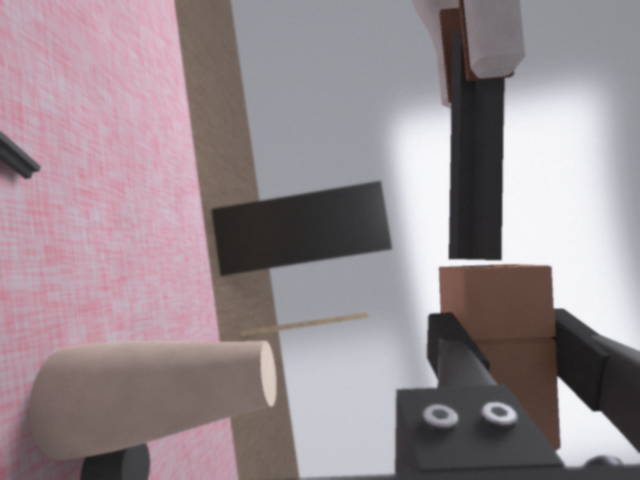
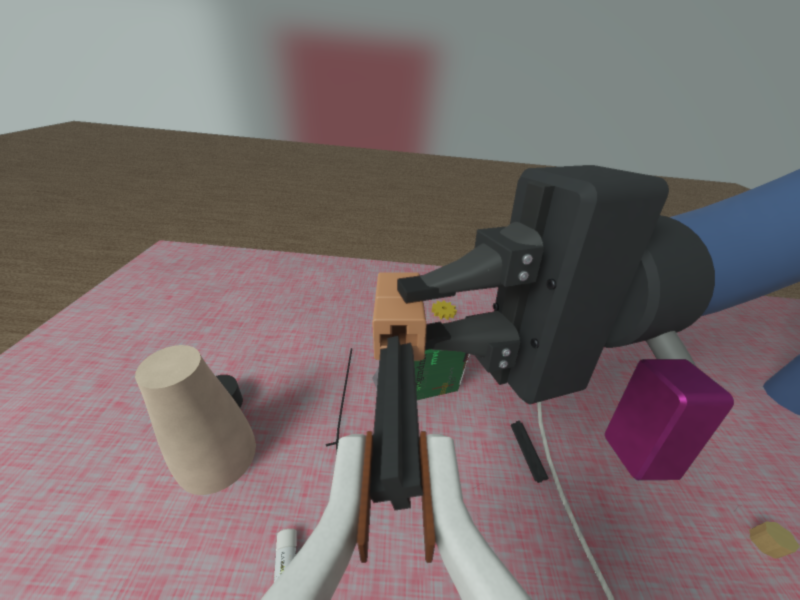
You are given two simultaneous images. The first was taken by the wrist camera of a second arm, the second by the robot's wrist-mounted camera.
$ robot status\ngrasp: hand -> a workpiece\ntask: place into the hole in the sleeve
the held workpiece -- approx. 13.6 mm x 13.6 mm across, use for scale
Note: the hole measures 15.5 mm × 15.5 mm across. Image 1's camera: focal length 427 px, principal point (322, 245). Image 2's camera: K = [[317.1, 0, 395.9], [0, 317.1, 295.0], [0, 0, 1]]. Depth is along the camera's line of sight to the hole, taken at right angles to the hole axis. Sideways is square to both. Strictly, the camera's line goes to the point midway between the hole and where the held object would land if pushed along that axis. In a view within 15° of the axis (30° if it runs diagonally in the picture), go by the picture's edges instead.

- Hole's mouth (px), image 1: (490, 265)
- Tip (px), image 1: (475, 260)
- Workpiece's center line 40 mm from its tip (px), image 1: (477, 112)
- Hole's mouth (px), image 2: (399, 341)
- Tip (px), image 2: (396, 349)
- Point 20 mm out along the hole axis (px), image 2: (399, 374)
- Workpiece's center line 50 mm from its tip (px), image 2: (396, 454)
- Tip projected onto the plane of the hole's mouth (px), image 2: (396, 347)
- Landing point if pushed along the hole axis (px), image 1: (475, 266)

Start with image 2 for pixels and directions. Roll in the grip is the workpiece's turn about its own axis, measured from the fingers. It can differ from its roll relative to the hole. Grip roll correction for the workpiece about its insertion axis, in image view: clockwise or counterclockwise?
clockwise

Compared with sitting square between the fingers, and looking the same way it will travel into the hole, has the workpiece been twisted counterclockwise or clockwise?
counterclockwise

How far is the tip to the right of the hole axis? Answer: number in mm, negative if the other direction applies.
-1

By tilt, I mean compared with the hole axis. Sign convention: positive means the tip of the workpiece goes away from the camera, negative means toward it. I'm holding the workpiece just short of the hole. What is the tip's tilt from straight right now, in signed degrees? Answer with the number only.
4

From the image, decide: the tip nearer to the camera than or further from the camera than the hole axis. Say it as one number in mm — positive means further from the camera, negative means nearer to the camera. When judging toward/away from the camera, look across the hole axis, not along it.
4

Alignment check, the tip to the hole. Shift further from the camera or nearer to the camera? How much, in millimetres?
Nearer, 4 mm

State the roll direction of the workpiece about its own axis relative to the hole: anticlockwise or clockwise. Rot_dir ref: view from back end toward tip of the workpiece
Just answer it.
Anticlockwise

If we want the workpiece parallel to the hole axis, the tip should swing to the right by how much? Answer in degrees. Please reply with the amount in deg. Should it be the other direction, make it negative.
0
